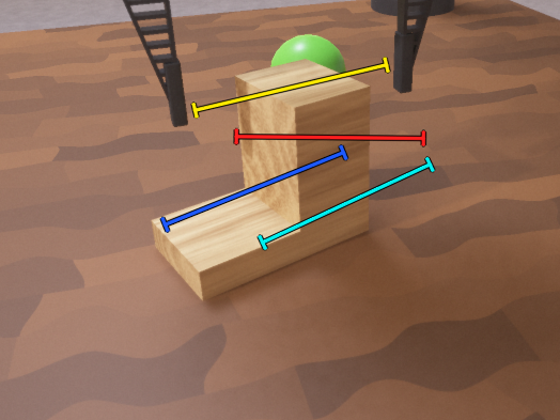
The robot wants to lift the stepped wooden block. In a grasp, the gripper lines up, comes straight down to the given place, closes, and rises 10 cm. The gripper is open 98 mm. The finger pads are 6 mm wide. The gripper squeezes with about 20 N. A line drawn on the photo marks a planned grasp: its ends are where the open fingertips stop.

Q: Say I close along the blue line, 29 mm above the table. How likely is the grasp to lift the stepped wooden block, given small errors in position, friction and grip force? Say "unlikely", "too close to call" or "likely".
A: likely
